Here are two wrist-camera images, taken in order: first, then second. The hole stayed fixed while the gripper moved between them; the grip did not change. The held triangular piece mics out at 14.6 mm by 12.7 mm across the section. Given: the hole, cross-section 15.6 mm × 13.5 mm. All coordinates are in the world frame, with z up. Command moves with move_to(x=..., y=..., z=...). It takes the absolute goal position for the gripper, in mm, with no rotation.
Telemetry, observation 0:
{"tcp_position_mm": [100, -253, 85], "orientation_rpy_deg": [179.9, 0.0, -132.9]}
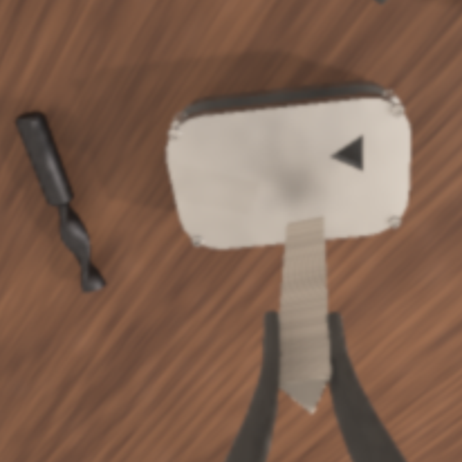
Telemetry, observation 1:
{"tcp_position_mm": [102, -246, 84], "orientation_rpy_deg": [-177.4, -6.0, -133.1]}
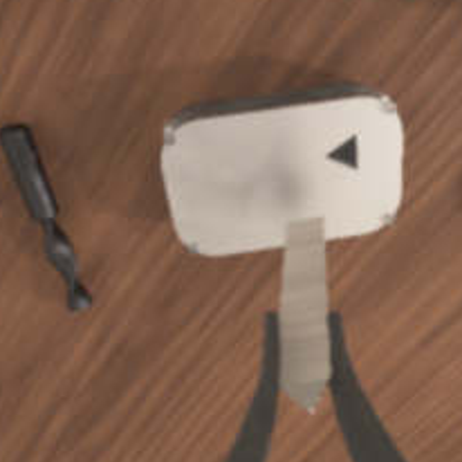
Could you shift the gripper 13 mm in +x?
move_to(x=115, y=-246, z=84)
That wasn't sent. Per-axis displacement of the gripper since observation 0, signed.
[2, 7, -1]
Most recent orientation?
[-177.4, -6.0, -133.1]
